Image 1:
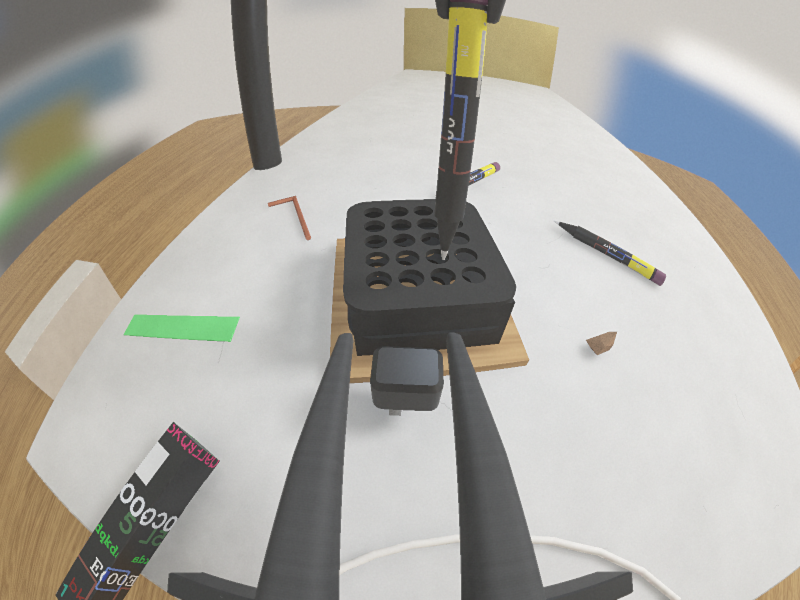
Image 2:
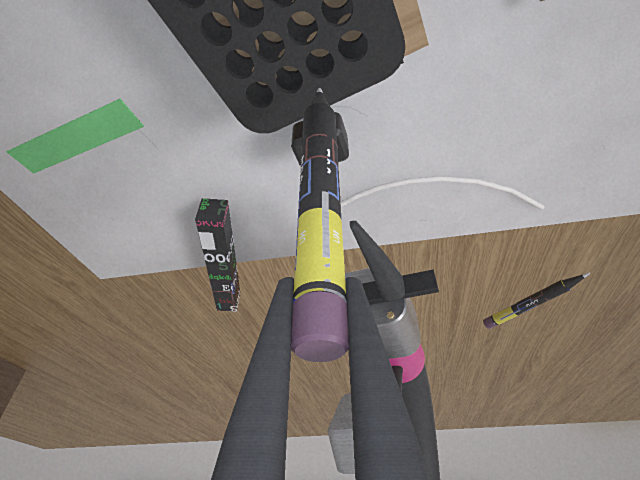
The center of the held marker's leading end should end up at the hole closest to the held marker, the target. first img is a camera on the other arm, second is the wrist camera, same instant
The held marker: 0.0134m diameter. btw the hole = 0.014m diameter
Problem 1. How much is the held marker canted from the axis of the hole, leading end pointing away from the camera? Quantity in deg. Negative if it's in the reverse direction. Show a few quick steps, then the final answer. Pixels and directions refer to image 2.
Leading end at [319, 89]
50 mm back along its center line: [319, 152]
If it were straight, that would be at [319, 153]
The difference has a component of 1.7 px towards the camera
At about 2.25 px/mm, that's 1.7 / 2.25 = 0.8 mm
Its back end leans asin(0.8 / 50) = 1° that way, so its leading end points away from the camera
=> 1

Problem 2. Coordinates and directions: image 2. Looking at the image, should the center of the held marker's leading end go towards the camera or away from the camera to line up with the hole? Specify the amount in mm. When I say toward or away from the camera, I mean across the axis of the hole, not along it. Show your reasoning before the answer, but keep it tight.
Image 2: leading end at [319, 89], hole at [319, 64]
Image 1: leading end at [443, 259], hole at [443, 276]
Let g be the gap along the axis, d the offset away from image 2's camera, and s the offset to the right in image 2
s ≈ -0.2 mm
In image 2 it looks 10.5 mm out along the axis: 0.39 g + 0.92 d = 10.5
In image 1 it looks 8.3 mm out along the axis: 0.75 g - 0.65 d - 0.12 s = 8.3
Solving: g = 15.3 mm, d = 4.9 mm
=> 4.9 mm towards
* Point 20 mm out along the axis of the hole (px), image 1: [447, 246]
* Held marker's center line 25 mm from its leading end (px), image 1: [448, 215]
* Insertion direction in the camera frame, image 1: [-0.01, 0.69, 0.72]
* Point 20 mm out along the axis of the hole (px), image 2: [319, 83]
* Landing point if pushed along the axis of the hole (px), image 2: [319, 74]
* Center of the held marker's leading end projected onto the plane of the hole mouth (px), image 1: [440, 281]

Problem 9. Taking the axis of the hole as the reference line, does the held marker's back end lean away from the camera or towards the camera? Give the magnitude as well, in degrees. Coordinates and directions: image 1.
1° away

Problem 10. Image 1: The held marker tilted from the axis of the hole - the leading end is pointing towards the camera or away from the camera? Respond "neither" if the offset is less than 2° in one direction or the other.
neither
